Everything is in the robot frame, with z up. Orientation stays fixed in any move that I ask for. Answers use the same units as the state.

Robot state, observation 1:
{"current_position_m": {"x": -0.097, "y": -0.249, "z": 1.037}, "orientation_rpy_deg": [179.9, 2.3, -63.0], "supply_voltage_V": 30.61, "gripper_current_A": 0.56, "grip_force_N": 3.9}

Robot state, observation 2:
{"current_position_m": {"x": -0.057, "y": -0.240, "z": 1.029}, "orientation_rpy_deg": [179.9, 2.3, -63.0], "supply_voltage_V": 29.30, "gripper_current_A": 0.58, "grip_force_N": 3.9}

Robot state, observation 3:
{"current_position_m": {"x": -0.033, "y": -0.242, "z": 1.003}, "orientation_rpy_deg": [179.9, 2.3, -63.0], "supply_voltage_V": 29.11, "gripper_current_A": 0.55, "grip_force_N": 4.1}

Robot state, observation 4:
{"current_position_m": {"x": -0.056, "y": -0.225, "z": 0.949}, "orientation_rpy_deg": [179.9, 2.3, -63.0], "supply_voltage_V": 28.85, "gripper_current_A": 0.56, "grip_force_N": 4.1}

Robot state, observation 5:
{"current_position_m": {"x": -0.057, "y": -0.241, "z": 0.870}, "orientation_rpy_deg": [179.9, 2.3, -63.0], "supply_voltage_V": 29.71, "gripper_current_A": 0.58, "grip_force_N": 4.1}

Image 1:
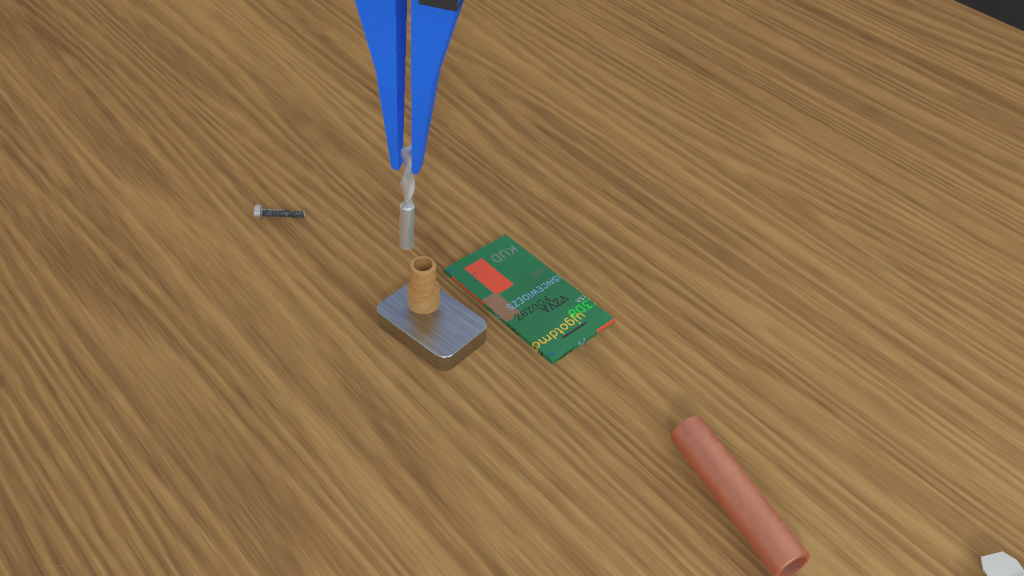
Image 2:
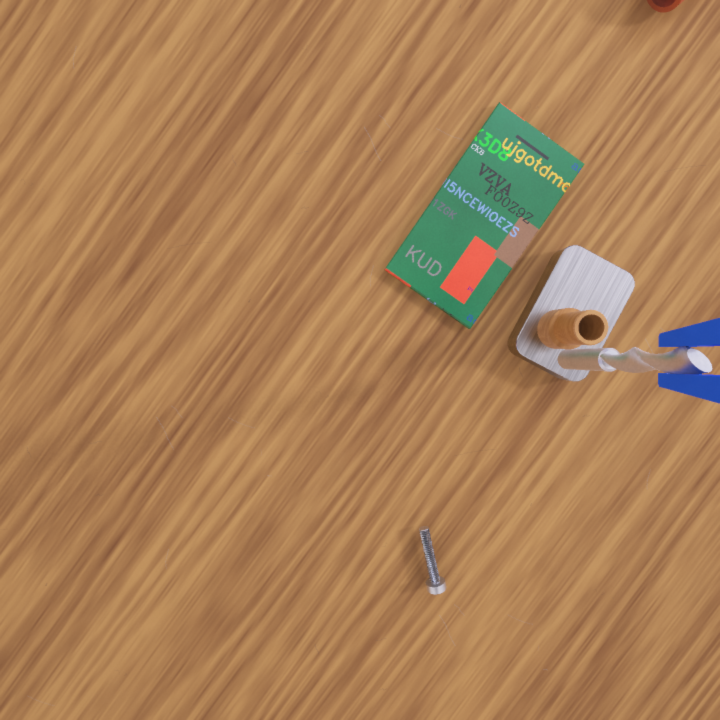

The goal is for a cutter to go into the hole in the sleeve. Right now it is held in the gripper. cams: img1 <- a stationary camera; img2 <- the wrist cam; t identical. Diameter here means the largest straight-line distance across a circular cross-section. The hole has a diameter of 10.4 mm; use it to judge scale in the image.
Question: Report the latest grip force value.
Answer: 4.1 N
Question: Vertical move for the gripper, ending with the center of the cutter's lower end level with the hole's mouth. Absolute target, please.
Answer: {"x": -0.057, "y": -0.241, "z": 0.869}
